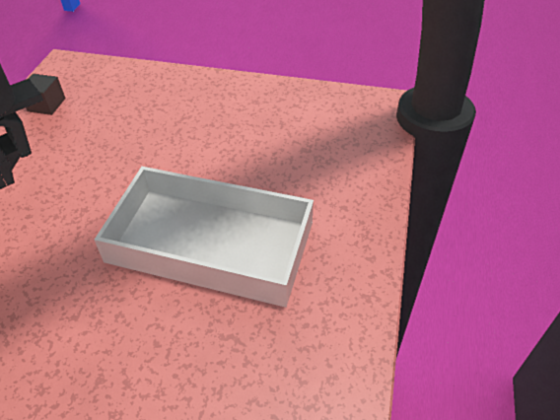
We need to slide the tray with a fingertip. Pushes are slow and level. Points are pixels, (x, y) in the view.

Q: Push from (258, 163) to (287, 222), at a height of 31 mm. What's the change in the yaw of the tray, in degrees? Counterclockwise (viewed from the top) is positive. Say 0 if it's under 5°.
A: -21
